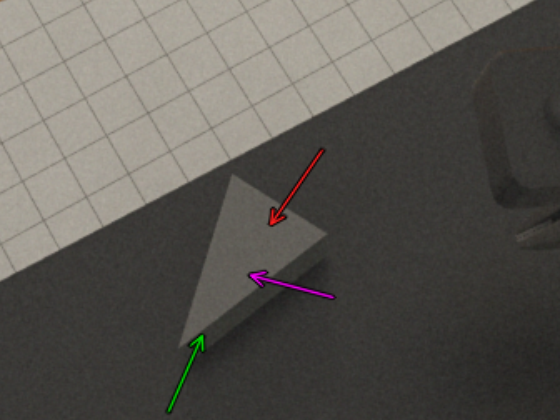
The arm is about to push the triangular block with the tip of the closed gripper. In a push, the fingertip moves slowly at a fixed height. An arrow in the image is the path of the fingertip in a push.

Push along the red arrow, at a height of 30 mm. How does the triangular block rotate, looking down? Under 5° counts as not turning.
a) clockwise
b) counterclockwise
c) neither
c

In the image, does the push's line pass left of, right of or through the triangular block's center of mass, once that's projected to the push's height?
Through it

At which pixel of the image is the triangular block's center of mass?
(248, 261)

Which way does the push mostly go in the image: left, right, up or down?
down

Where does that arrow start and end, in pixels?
From (322, 150) to (271, 224)
